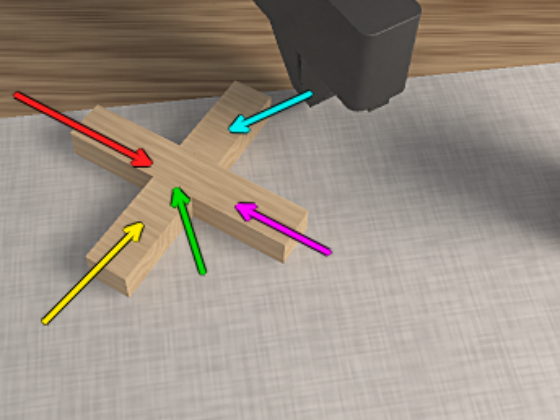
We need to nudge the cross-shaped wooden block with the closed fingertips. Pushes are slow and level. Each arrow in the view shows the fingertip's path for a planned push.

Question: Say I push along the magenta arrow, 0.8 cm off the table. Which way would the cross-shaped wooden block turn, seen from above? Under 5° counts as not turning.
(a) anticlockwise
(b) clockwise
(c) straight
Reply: c
